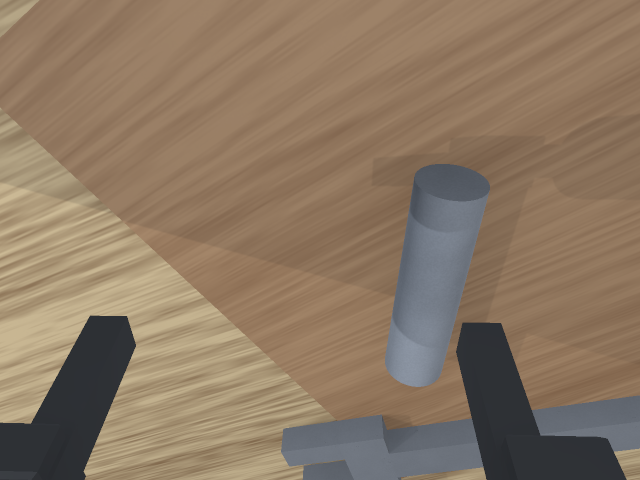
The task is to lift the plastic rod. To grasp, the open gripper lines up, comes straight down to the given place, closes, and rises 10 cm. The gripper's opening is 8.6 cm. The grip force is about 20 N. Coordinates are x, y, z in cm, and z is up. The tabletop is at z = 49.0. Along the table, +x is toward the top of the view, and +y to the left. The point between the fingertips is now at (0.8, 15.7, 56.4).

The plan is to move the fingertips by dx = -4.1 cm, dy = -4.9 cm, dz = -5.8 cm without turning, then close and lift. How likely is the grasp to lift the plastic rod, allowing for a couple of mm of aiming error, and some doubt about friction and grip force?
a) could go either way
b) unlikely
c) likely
a
